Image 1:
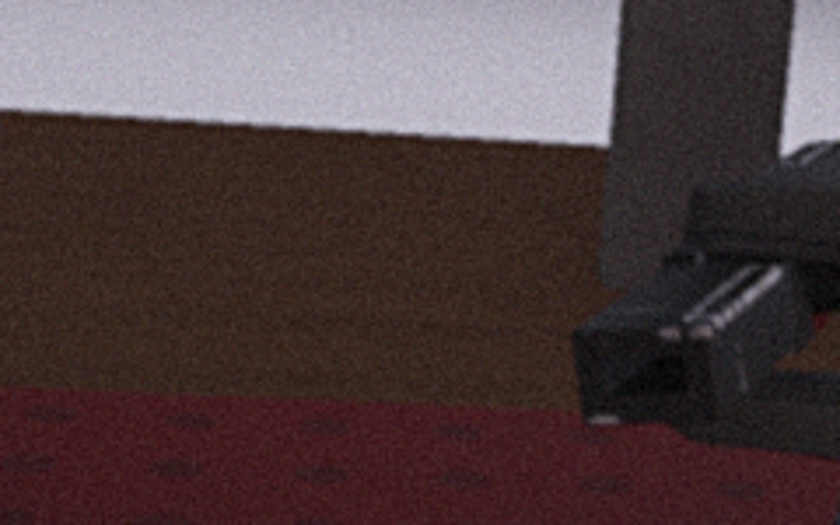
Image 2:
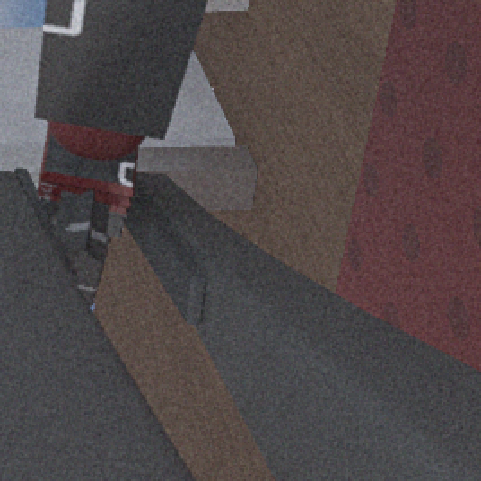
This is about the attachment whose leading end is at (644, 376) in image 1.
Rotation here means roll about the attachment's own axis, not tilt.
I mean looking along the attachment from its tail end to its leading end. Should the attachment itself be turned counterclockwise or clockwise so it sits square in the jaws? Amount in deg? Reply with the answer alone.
Counterclockwise, 14 degrees
